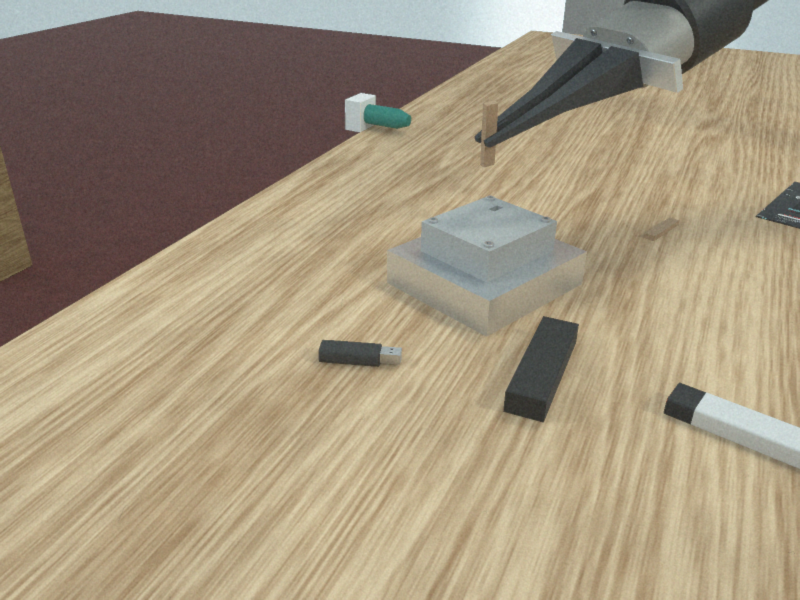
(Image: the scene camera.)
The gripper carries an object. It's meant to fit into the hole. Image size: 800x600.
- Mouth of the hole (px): [495, 208]
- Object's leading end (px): [487, 165]
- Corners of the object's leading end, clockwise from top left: [480, 165], [490, 161], [494, 164], [483, 168]
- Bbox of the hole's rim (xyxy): [488, 205, 503, 211]
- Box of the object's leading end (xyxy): [480, 161, 494, 168]
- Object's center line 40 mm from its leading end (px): [490, 107]
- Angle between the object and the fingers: 74°
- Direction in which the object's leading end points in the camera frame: [0.03, 0.79, 0.62]
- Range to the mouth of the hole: 52.0 cm
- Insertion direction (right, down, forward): [-0.01, 0.86, 0.50]
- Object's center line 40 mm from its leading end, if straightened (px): [491, 104]
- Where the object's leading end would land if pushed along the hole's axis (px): [483, 214]
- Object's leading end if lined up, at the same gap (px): [499, 159]
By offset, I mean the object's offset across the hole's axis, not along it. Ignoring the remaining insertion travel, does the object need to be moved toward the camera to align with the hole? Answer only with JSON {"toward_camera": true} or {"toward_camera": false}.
{"toward_camera": false}
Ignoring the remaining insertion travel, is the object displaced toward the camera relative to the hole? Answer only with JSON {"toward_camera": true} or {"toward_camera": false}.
{"toward_camera": true}
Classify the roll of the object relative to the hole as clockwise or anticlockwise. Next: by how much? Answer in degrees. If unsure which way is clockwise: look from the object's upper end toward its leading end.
Can't tell exactly from this view: somewhere between 42° clockwise and 6° clockwise. A closer look or another angle would help.
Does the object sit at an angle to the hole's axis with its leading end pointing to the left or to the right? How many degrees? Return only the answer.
Right, 1°
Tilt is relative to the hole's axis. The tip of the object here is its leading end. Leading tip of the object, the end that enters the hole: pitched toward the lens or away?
Away
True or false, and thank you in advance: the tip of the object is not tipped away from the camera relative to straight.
False
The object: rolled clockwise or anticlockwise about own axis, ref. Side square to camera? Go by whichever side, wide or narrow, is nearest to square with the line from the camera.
Anticlockwise
